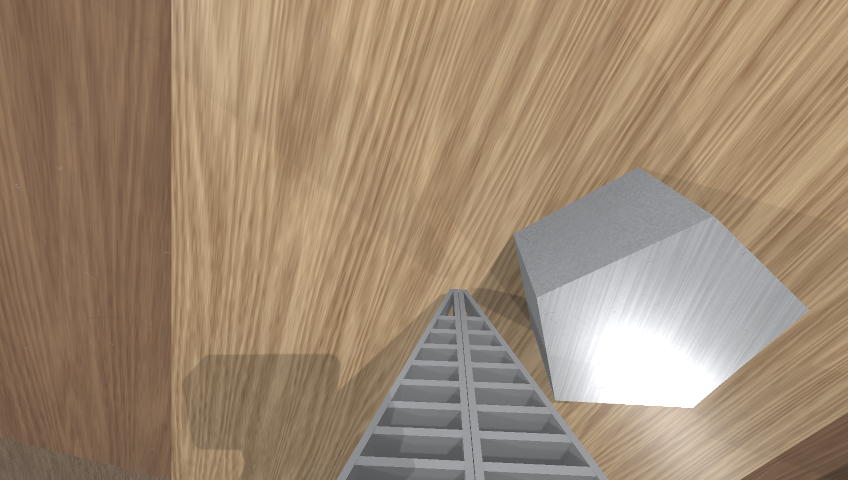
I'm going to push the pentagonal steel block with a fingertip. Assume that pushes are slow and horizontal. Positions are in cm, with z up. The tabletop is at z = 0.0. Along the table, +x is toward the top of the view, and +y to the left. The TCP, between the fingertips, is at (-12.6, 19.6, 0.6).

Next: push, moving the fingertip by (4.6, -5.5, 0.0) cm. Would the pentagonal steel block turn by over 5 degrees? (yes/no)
yes

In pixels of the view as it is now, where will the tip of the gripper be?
(611, 201)

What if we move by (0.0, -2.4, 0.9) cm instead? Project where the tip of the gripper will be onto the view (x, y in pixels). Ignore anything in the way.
(515, 310)

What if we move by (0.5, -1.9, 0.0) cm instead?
(502, 287)
